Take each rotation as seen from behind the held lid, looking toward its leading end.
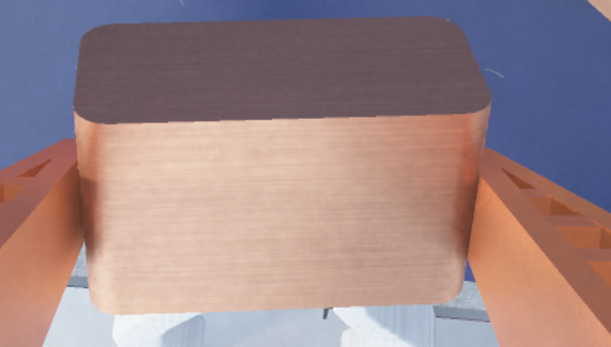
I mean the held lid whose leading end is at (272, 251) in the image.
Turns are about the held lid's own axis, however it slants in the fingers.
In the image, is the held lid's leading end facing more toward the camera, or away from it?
Away

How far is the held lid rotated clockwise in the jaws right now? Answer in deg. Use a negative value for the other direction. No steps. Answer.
-6
